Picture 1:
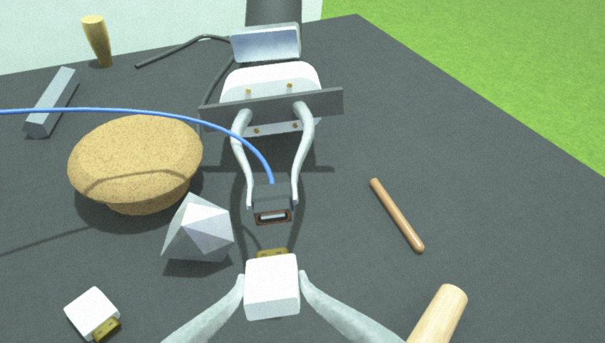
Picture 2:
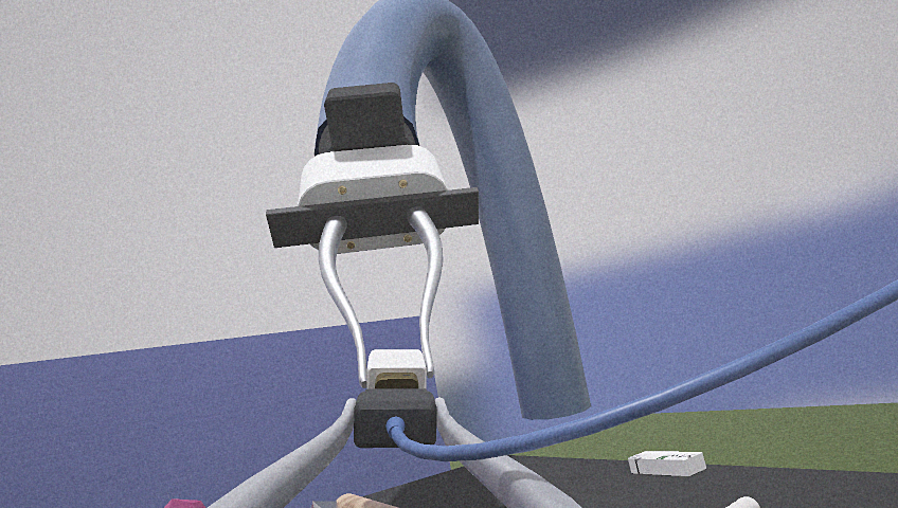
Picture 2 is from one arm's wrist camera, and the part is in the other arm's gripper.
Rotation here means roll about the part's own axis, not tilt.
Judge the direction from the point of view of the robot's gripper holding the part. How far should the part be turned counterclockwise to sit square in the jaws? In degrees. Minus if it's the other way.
-8
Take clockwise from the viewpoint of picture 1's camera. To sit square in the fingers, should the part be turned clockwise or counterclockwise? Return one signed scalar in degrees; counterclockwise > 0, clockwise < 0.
-8
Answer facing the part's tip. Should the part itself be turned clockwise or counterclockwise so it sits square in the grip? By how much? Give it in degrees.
Counterclockwise, 8°
